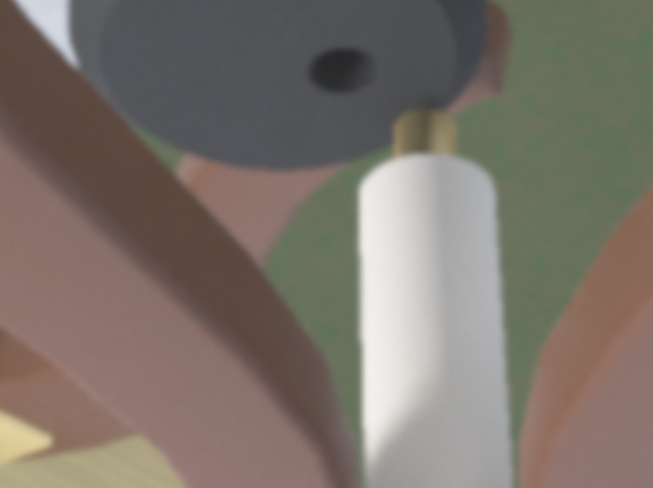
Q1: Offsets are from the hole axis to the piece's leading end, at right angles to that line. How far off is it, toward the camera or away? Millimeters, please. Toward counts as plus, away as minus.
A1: -4.5 mm
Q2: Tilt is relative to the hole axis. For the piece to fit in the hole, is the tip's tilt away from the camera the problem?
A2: No
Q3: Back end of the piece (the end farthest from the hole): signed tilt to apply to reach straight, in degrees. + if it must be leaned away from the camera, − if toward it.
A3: -2°
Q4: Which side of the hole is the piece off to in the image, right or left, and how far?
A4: Right, 5.1 mm
